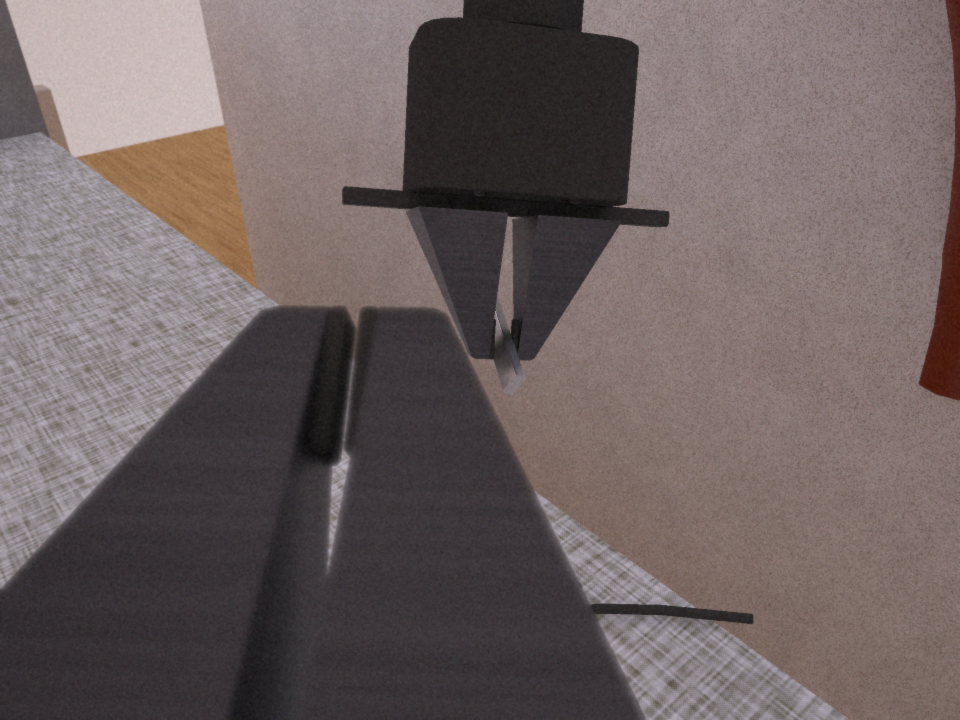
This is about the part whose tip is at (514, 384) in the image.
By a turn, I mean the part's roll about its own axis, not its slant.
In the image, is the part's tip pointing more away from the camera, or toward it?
Toward
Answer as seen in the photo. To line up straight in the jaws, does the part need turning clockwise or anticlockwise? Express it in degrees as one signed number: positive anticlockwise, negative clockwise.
25
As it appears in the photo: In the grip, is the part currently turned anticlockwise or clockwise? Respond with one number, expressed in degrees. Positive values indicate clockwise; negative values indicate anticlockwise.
25
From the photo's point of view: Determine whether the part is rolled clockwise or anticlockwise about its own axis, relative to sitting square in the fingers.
Clockwise
